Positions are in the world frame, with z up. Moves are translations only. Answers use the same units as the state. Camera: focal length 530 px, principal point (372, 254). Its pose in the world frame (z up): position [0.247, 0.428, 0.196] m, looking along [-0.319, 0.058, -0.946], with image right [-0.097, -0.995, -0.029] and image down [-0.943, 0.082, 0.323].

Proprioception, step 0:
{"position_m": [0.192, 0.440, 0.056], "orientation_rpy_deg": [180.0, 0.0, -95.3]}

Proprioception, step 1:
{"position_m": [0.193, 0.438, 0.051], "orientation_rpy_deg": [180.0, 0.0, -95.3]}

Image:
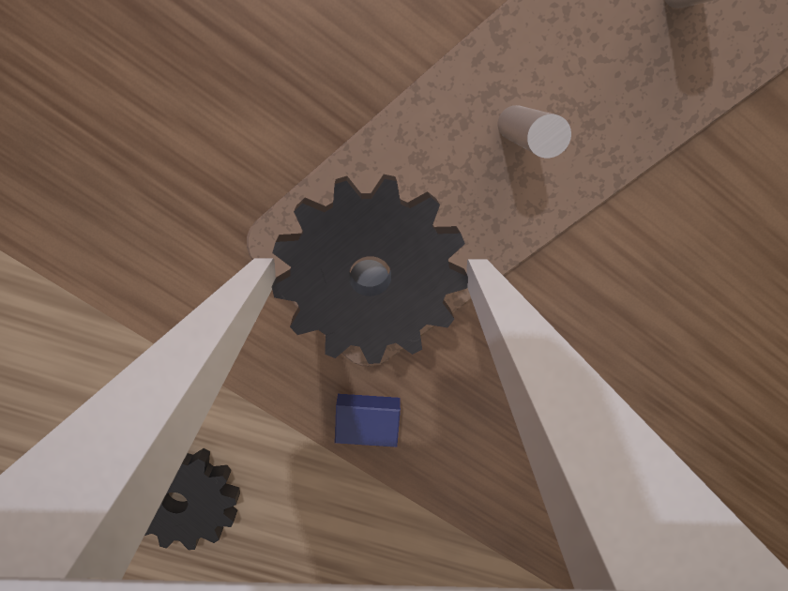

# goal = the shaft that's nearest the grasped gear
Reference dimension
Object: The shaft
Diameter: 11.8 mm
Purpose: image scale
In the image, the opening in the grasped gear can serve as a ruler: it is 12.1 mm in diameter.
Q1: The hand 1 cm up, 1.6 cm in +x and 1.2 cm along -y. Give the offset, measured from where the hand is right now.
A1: [0.016, -0.012, 0.010]
